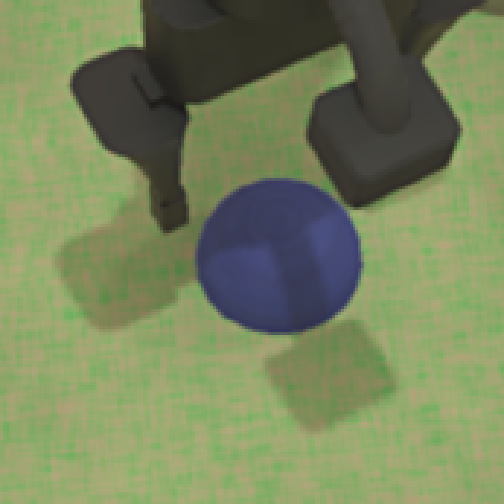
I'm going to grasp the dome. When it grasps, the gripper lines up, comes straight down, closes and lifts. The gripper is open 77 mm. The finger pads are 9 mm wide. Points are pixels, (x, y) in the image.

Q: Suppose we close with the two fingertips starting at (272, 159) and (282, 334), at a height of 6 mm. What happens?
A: It's held firmly, and lifts cleanly.
